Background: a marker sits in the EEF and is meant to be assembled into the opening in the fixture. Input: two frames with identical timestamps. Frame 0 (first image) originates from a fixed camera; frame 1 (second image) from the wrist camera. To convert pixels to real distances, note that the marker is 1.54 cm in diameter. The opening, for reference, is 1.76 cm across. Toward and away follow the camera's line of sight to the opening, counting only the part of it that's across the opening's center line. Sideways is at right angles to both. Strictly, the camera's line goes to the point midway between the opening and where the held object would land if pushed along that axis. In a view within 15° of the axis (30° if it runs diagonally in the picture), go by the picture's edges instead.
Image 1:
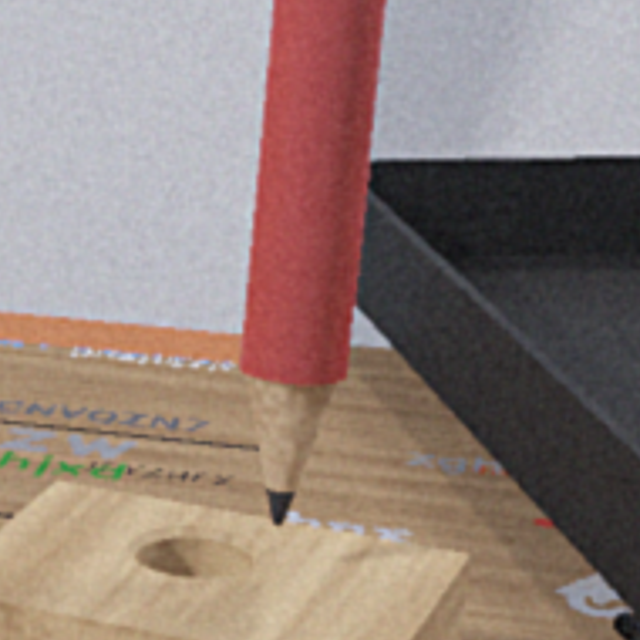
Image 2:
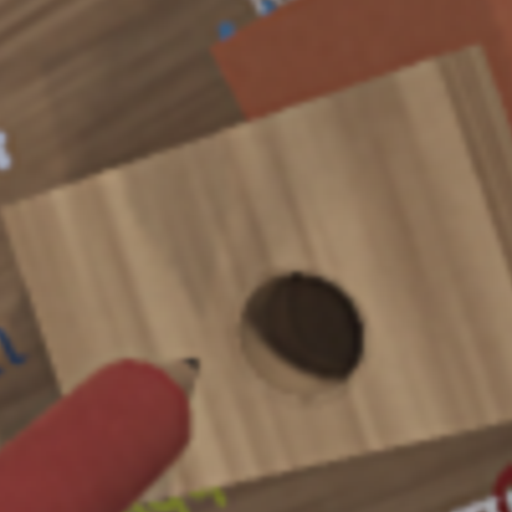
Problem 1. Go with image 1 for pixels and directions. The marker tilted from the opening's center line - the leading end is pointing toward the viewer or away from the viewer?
Toward
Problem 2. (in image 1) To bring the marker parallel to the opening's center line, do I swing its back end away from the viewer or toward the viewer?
Toward
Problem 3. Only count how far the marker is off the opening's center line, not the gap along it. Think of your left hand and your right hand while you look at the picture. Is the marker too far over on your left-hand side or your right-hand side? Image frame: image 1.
It's too far over on the right-hand side.
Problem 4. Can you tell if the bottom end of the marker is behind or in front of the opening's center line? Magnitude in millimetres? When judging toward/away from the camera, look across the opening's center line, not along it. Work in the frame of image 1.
In front, 4.7 mm
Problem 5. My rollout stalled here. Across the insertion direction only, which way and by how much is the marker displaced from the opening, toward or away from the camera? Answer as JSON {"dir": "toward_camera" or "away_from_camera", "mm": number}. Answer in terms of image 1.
{"dir": "toward_camera", "mm": 4.7}
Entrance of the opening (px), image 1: [194, 551]
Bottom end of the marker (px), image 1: [277, 525]
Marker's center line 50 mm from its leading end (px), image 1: [311, 184]
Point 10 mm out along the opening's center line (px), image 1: [198, 489]
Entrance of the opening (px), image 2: [297, 336]
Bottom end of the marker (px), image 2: [193, 362]
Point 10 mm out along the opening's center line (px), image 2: [273, 351]
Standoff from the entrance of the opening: 7.0 mm
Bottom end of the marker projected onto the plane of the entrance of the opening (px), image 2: [211, 352]
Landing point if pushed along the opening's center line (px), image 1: [274, 569]
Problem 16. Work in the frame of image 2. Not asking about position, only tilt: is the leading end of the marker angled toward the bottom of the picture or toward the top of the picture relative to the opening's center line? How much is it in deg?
Up, 5°
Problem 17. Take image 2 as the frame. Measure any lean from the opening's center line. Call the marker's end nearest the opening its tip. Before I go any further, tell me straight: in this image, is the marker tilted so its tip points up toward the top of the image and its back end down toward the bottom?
Yes
